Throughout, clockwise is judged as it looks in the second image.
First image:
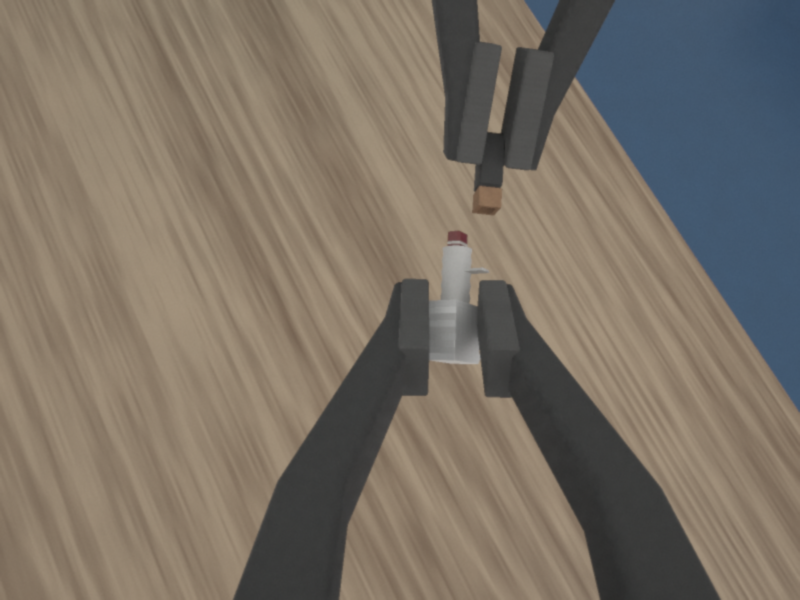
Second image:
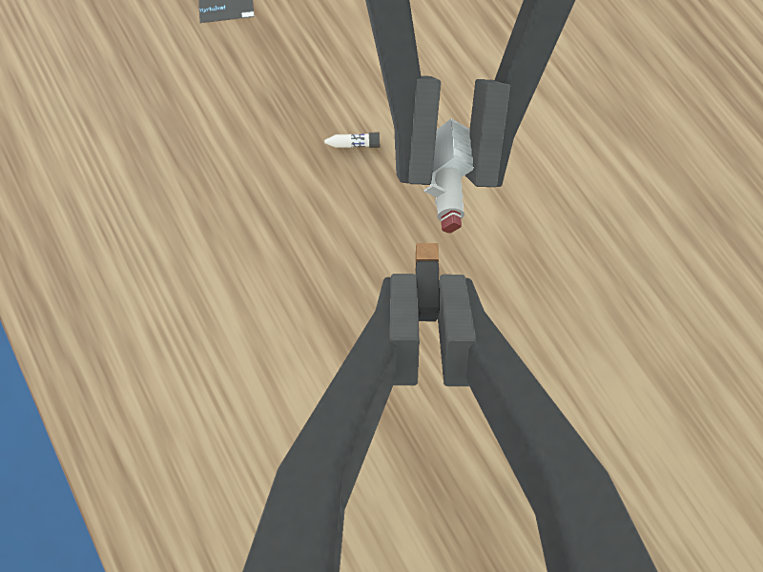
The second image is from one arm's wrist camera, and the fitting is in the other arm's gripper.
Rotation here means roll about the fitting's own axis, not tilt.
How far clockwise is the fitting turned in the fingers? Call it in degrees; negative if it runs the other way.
31
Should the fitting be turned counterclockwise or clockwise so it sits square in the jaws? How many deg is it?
counterclockwise, 31 deg
